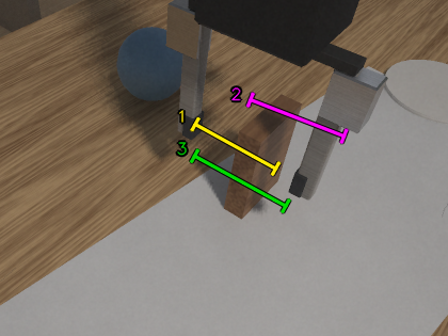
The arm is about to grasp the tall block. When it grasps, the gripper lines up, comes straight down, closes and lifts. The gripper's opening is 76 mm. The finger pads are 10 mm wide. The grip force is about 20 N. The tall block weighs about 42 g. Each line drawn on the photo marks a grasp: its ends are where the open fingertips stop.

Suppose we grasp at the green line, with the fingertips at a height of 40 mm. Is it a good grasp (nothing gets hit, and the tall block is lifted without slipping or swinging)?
Yes
